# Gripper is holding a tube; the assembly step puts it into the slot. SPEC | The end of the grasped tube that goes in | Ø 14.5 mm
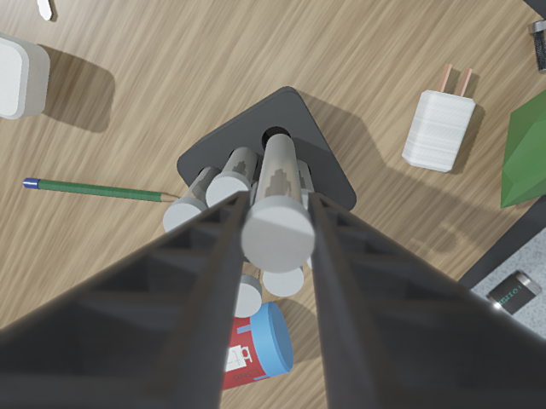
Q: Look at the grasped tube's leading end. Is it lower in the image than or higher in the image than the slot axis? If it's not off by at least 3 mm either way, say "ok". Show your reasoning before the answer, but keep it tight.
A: Tip at (280, 147), slot at (276, 141)
Gap along the axis ≈ 8.0 mm
Pushed straight in, it lands at (280, 144)
Its miss has a component of 3.1 px down in the image
Scale that way ≈ 1.85 px/mm
Offset = 3.1 / 1.85 = 1.7 mm
Answer: ok
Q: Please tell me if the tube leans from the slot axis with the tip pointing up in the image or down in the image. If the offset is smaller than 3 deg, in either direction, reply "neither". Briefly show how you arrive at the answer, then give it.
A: Tip at (280, 147)
50 mm back along its center line: (279, 172)
If it were straight, that would be at (279, 172)
The difference has a component of 0.0 px down in the image
At about 2.46 px/mm, that's 0.0 / 2.46 = 0.0 mm
Its tail end leans asin(0.0 / 50) = 0° that way
Answer: neither
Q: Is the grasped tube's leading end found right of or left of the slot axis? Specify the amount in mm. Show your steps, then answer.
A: Tip at (280, 147), slot at (276, 141)
Gap along the axis ≈ 8.0 mm
Pushed straight in, it lands at (280, 144)
Its miss has a component of 4.0 px right
Scale that way ≈ 1.86 px/mm
Offset = 4.0 / 1.86 = 2.2 mm
Answer: right, 2.2 mm
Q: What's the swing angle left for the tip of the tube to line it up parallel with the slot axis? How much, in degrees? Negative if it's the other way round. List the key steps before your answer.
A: Tip at (280, 147)
50 mm back along its center line: (279, 172)
If it were straight, that would be at (279, 172)
The difference has a component of 0.2 px left
At about 2.54 px/mm, that's 0.2 / 2.54 = 0.1 mm
Its tail end leans asin(0.1 / 50) = 0° that way
Answer: 0
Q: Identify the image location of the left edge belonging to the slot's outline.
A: (261, 141)
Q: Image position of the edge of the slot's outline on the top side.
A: (276, 126)
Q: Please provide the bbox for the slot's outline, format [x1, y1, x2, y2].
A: [261, 126, 291, 156]
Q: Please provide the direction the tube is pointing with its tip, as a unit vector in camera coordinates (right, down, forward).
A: [0.02, -0.34, 0.94]
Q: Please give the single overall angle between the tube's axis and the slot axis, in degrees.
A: 0 deg
